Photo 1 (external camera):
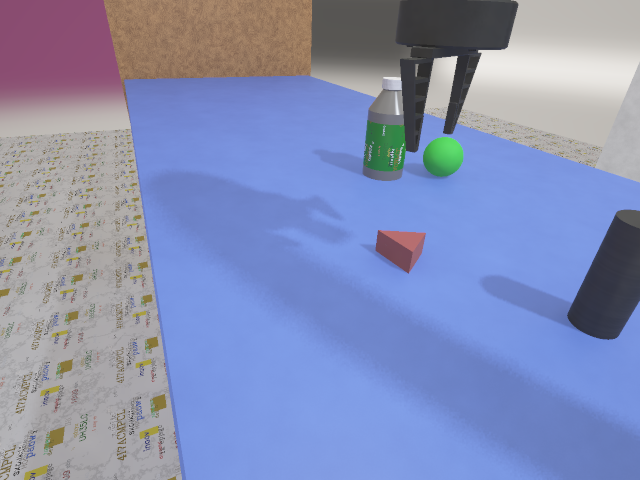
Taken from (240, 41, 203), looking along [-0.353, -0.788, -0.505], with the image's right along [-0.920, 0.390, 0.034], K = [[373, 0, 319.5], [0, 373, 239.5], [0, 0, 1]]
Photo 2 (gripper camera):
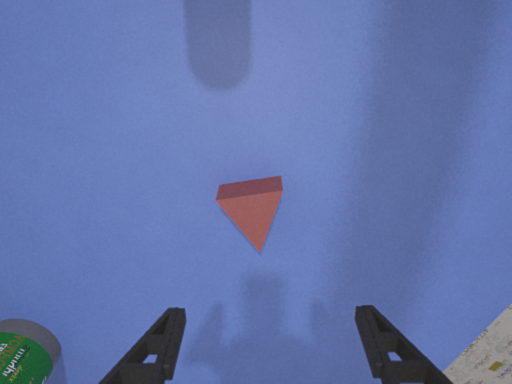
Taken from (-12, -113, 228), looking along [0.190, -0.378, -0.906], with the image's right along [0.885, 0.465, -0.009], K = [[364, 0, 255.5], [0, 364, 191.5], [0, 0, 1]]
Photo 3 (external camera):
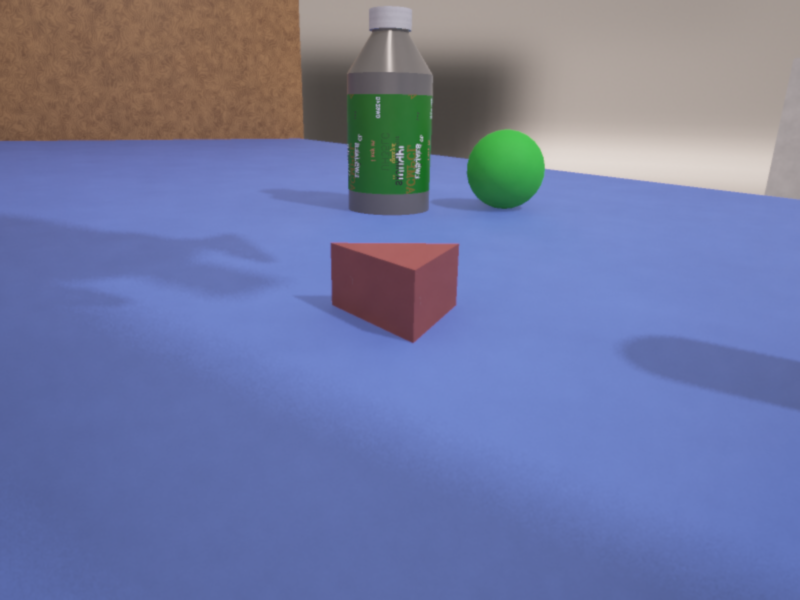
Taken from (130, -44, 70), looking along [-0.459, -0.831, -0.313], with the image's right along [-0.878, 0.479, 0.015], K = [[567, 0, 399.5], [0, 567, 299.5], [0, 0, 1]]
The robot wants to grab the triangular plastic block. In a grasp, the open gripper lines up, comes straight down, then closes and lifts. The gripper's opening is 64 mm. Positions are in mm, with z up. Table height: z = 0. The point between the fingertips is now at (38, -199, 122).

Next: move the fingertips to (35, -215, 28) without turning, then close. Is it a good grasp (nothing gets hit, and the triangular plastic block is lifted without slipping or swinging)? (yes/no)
no

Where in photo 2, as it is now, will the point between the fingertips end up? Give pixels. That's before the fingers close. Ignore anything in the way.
(250, 219)
